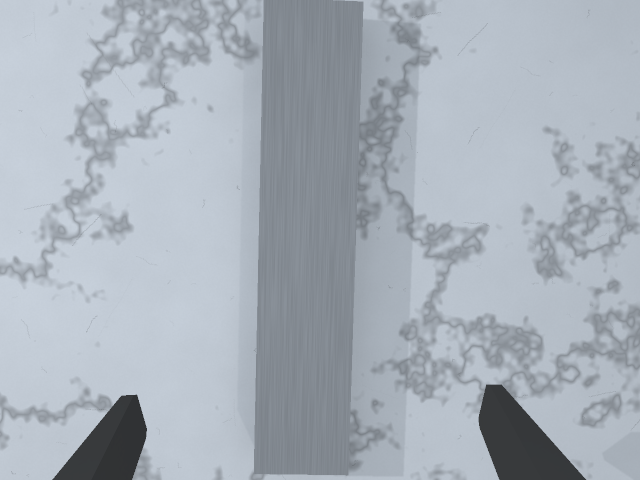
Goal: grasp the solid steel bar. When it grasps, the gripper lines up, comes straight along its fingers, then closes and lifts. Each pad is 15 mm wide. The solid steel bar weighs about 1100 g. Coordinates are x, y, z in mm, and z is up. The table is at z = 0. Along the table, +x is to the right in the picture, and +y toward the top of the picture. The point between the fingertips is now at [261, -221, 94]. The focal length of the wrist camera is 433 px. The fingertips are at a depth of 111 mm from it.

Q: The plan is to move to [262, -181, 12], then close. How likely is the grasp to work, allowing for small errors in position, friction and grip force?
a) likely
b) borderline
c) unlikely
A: b

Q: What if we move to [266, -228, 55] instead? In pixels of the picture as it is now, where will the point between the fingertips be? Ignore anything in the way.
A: [326, 375]

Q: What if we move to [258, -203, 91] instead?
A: [302, 334]

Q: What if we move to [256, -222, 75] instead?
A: [294, 381]
